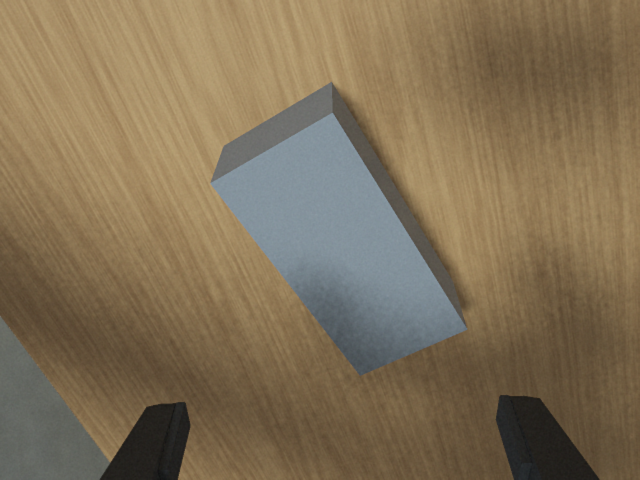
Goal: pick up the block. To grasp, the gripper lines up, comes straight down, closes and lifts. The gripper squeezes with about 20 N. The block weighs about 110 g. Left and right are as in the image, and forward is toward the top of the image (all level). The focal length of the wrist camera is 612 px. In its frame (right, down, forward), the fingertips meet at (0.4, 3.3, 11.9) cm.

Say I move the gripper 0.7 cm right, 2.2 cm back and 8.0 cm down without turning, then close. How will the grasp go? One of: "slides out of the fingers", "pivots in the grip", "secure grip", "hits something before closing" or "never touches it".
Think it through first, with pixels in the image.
Open fingertips: (264, 273) and (449, 268)
Their height above the table: 3.6 cm
Way in: clear.
Between the pads: nothing. They close 0.6 cm short of it.
Answer: never touches it
